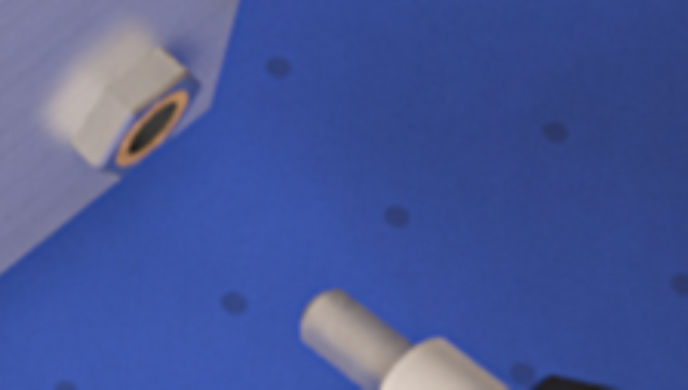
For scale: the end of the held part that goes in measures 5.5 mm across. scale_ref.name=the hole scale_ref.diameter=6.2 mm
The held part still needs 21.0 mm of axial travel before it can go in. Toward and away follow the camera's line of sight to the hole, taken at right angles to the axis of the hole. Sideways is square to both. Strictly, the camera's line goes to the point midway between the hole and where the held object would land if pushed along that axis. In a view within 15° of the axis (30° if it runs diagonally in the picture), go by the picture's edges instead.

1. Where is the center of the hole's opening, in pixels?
(152, 128)

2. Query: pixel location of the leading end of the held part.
(316, 310)

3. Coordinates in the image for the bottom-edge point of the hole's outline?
(128, 153)

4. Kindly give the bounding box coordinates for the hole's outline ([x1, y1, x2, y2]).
[127, 101, 177, 154]

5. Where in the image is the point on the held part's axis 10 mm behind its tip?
(403, 378)

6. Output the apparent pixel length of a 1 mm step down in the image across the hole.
11.4

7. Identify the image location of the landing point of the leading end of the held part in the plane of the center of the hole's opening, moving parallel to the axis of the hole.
(138, 146)

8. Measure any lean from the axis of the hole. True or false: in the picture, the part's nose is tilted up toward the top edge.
False

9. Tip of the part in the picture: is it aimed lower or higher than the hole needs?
lower

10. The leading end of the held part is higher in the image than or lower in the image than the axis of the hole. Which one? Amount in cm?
lower, 0.20 cm

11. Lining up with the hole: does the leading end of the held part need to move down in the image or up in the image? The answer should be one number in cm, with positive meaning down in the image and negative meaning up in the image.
-0.20

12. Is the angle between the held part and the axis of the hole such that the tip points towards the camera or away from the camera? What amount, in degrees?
away, 14°
